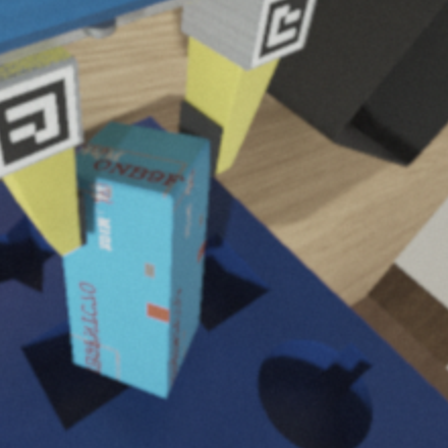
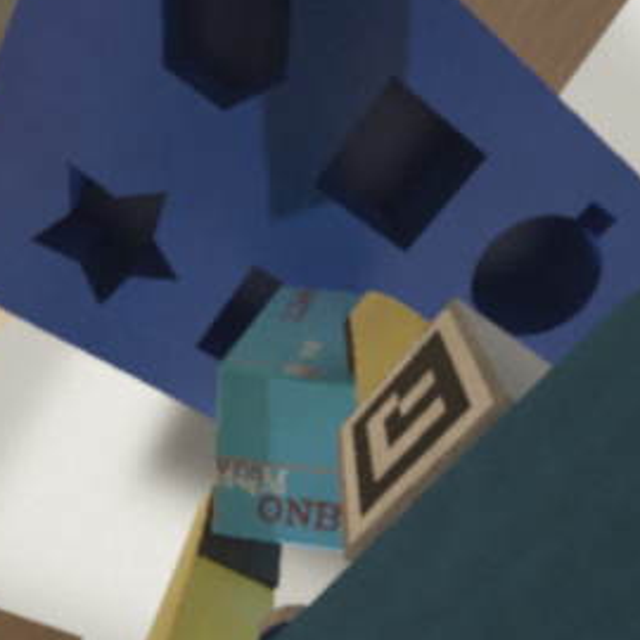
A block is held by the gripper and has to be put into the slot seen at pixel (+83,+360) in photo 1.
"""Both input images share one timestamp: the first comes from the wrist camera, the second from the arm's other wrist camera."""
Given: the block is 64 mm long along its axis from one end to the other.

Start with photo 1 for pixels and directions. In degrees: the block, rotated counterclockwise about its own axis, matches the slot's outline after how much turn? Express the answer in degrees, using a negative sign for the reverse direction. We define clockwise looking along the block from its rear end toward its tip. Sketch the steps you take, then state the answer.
Across its tip, its midline runs from (99, 329) to (181, 358)
Matched to the slot, that would run from (114, 315) to (166, 375)
So it's rolled about 32° counterclockwise
Answer: -32
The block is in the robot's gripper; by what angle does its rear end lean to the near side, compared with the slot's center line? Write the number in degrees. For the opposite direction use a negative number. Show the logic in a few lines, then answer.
If it were straight, the block would be seen about 24° from end-on
It's seen about 40° from end-on
Its rear end leans 40 - 24 = 16° to the far side, so its tip points to the near side
Answer: -16
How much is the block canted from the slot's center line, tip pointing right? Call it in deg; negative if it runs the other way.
2
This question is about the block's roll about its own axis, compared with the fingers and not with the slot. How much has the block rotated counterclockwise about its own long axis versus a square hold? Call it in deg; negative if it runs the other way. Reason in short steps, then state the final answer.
Across its tip, its midline runs from (99, 329) to (181, 358)
Square in the fingers, that would run from (114, 315) to (166, 375)
So it's rolled about 31° counterclockwise
Answer: 31
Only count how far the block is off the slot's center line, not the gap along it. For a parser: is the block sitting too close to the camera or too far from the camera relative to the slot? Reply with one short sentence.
It is too close to the camera.
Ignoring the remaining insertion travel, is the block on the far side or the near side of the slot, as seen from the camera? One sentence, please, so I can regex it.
It is on the near side.
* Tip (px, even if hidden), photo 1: (138, 343)
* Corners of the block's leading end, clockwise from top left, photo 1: (117, 300), (195, 325), (164, 396), (77, 362)
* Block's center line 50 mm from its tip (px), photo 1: (137, 202)
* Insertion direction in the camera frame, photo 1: [-0.02, 0.69, 0.73]
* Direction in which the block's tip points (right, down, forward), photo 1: [0.02, 0.86, 0.50]
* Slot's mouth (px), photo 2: (270, 335)
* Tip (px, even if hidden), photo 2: (333, 346)
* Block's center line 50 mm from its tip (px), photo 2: (315, 429)
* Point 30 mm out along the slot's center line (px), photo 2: (267, 400)
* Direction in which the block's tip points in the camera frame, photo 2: [0.10, -0.33, 0.94]
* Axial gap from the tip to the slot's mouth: 14.7 mm
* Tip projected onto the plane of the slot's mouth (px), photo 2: (329, 318)
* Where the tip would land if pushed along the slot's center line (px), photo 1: (136, 363)
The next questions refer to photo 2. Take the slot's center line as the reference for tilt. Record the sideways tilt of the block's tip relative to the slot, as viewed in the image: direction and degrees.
Right, 7°
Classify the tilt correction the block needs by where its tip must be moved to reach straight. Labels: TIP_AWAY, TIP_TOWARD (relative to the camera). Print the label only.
TIP_TOWARD
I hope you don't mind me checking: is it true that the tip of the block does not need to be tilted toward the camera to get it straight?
No
